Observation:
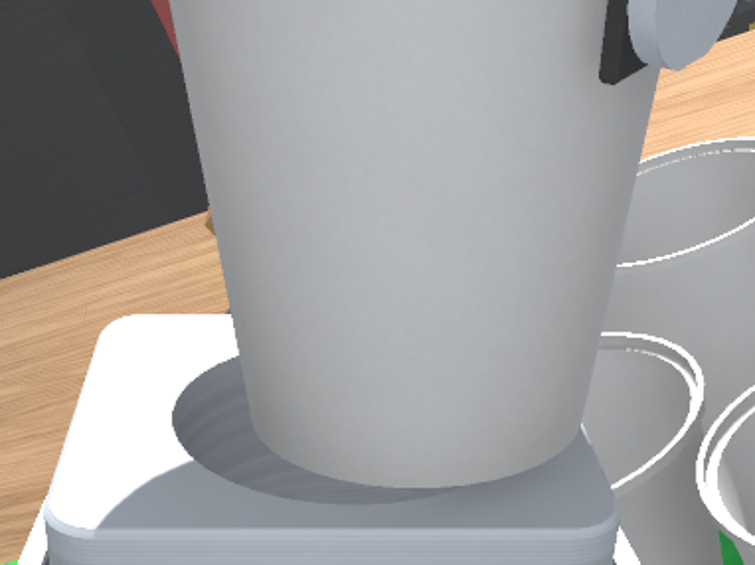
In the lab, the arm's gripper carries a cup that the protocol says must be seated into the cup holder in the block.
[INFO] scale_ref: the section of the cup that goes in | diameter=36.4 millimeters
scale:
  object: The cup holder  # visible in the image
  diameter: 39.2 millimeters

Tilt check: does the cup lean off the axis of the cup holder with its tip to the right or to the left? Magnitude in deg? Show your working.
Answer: Tip at [414, 408]
30 mm back along its center line: [416, 135]
If it were straight, that would be at [431, 137]
The difference has a component of 14.5 px to the left
At about 10.18 px/mm, that's 14.5 / 10.18 = 1.4 mm
Its rear end leans asin(1.4 / 30) = 3° that way, so its tip points to the right
Answer: Right, 3°

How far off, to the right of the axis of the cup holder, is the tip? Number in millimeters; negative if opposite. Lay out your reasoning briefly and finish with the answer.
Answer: Tip at [414, 408], cup holder at [345, 412]
Gap along the axis ≈ 1.2 mm
Pushed straight in, it lands at [413, 417]
Its miss has a component of 68.2 px to the right
Scale that way ≈ 8.92 px/mm
Offset = 68.2 / 8.92 = 7.6 mm
Answer: +7.6

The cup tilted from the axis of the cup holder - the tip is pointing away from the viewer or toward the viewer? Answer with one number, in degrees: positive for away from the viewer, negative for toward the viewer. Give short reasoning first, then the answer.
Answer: If it were straight, the cup would be seen about 62° from end-on
It's seen about 64° from end-on
Its rear end leans 64 - 62 = 2° away from the viewer, so its tip points toward the viewer
Answer: -2

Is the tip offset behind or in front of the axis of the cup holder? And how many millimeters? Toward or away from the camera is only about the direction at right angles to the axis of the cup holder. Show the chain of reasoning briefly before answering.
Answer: Tip at [414, 408], cup holder at [345, 412]
Gap along the axis ≈ 1.2 mm
Pushed straight in, it lands at [413, 417]
Its miss has a component of 3.0 px toward the viewer
Scale that way ≈ 4.17 px/mm
Offset = 3.0 / 4.17 = 0.7 mm
Answer: In front, 0.7 mm
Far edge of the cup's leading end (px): [413, 345]
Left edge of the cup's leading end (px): [252, 408]
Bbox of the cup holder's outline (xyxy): [172, 340, 521, 503]
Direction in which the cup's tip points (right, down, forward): [0.04, 0.88, 0.48]
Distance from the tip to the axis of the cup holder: 7.7 mm
